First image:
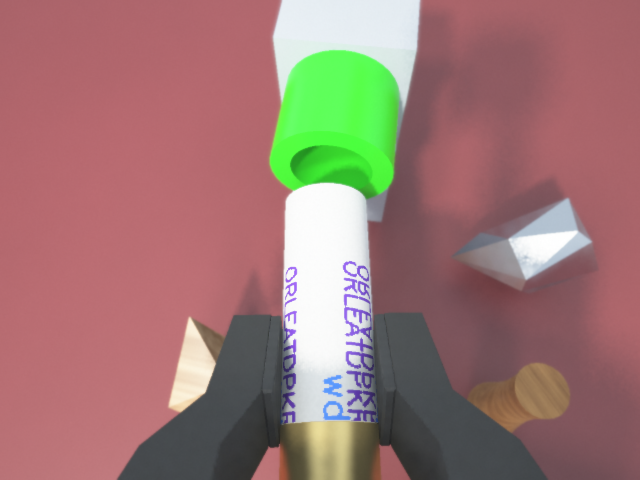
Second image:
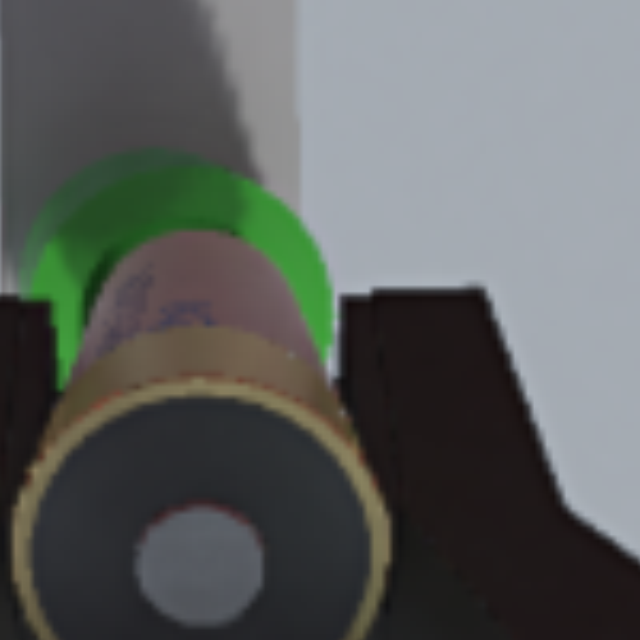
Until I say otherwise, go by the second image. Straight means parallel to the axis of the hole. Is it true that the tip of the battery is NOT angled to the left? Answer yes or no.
yes
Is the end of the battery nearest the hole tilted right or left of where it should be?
right
